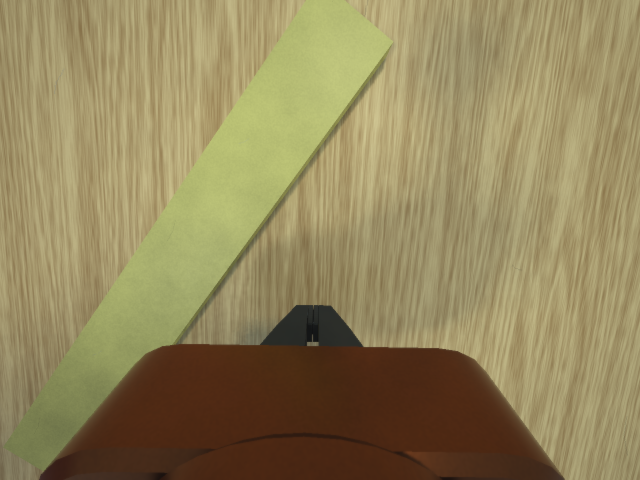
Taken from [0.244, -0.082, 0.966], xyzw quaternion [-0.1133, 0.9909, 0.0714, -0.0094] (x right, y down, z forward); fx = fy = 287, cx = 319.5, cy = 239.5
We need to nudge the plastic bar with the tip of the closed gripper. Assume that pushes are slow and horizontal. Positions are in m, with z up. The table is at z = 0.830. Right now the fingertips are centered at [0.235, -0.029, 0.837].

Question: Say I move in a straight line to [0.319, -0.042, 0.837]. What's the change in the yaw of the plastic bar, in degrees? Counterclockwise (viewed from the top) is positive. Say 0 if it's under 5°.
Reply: 0

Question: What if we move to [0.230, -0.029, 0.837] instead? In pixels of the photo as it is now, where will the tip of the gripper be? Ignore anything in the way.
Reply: [322, 315]
